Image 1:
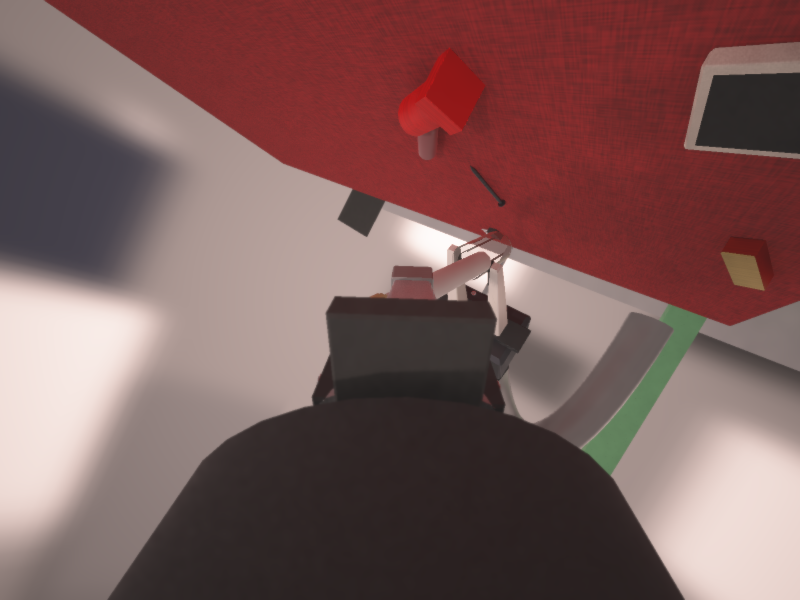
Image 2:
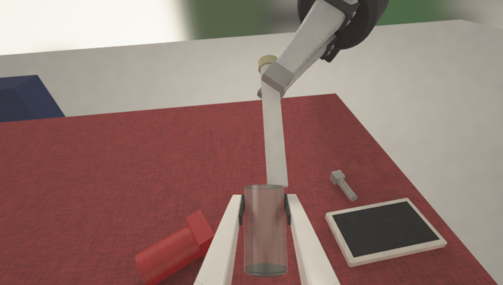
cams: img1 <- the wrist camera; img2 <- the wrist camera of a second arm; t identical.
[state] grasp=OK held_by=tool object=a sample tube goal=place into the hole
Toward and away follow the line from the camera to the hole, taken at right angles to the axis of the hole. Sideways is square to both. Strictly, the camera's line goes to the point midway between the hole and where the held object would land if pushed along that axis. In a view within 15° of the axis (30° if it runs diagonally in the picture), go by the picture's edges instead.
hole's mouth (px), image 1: [468, 262]
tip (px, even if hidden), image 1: [482, 261]
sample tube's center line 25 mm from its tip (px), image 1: [462, 271]
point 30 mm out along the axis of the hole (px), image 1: [445, 274]
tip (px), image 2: [277, 187]
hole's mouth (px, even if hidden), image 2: [263, 187]
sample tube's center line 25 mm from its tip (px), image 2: [275, 151]
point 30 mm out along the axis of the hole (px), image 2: [263, 143]
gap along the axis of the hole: 0 mm
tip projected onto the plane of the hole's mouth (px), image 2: [277, 188]
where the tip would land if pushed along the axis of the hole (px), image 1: [482, 261]

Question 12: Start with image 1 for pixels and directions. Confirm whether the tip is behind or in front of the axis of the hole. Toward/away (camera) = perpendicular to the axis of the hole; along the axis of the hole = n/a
in front

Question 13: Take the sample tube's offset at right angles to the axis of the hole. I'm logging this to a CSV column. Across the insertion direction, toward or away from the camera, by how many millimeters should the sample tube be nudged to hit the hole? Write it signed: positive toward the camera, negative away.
-10
